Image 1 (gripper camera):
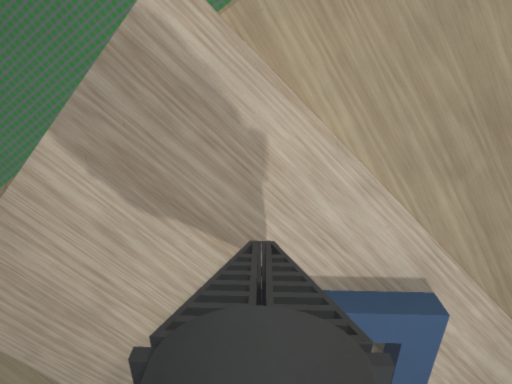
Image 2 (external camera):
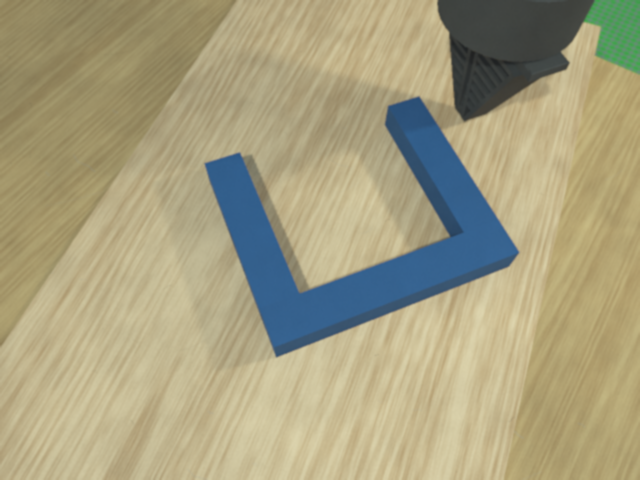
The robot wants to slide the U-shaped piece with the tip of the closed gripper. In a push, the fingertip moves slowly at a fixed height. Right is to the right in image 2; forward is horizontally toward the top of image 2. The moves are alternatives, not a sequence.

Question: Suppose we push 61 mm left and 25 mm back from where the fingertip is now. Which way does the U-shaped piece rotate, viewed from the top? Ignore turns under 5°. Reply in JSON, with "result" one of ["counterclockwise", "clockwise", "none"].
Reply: {"result": "counterclockwise"}

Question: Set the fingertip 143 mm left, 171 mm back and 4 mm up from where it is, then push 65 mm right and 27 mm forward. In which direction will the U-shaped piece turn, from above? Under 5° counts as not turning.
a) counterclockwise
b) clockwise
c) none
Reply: a

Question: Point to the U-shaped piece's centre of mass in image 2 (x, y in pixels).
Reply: (364, 234)

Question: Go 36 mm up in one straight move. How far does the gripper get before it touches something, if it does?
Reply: All the way

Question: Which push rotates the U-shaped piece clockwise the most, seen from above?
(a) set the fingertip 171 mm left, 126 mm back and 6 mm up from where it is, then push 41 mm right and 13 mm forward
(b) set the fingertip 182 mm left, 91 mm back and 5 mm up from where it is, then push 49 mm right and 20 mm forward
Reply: (b)

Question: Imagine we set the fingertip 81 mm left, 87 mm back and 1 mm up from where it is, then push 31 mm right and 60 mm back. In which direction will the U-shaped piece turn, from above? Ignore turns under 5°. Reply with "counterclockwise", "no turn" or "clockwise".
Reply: no turn

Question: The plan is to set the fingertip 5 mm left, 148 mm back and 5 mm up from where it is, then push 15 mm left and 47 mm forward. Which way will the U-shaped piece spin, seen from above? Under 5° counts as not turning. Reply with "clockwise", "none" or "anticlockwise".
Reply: anticlockwise

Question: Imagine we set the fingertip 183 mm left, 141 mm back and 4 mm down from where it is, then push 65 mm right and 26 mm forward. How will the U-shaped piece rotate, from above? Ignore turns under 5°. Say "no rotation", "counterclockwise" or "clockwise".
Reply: no rotation

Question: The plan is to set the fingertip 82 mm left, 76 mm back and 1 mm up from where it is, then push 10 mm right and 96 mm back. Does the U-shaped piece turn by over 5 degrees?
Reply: No

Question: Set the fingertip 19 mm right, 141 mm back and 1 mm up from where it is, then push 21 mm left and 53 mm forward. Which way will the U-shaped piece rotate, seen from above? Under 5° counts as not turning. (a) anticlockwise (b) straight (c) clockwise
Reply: a
